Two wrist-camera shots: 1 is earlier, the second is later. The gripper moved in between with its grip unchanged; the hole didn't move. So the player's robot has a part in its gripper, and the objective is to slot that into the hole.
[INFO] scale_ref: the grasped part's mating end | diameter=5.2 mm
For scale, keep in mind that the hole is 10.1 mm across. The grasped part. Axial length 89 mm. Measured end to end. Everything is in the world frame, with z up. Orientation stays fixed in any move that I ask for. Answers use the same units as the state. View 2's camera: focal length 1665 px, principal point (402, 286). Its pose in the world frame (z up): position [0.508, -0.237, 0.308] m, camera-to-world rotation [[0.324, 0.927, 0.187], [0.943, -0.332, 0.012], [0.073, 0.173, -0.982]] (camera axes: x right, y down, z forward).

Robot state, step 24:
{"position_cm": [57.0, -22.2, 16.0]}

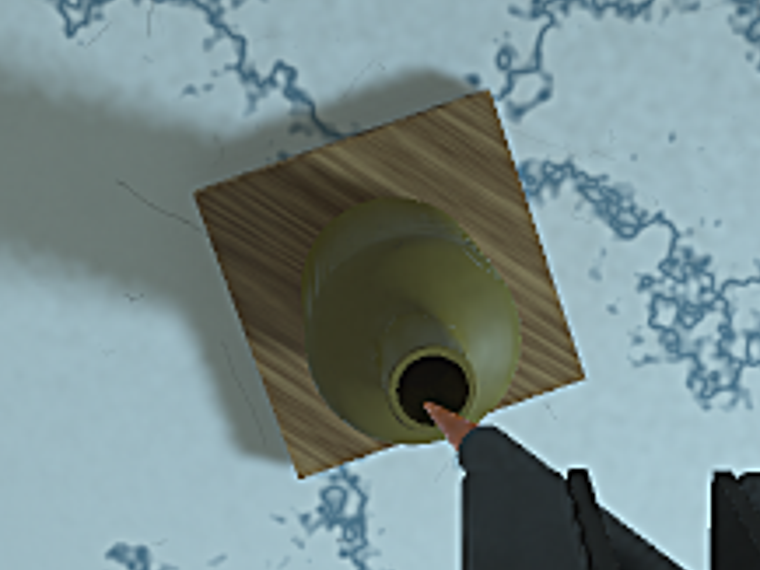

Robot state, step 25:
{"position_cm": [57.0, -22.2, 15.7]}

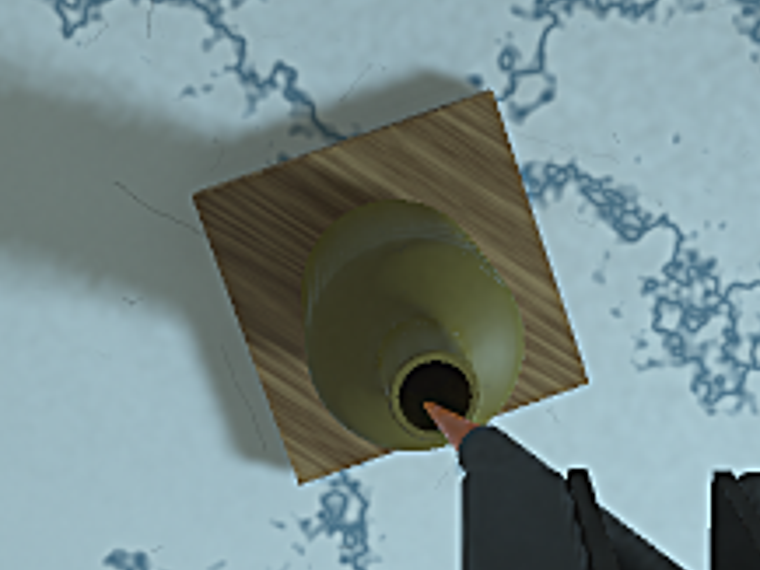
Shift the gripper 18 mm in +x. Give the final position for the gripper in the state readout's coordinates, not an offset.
[58.8, -22.2, 15.7]

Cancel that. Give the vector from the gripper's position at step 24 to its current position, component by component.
[0.0, 0.0, -0.3]
